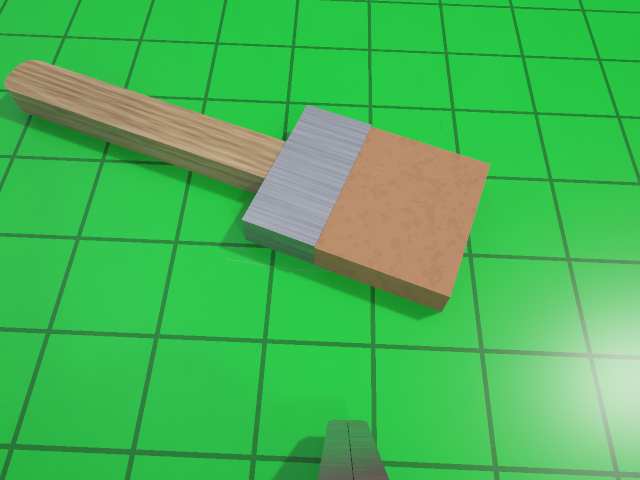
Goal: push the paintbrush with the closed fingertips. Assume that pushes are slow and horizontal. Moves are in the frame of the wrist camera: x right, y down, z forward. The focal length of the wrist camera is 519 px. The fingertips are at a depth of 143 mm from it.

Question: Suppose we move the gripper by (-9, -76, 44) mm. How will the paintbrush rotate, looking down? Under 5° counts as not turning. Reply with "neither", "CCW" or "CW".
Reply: CCW

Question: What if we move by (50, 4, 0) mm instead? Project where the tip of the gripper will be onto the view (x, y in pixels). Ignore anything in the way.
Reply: (528, 442)

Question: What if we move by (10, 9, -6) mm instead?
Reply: (386, 470)

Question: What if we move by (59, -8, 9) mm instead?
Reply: (545, 389)

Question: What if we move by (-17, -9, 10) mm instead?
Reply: (288, 383)
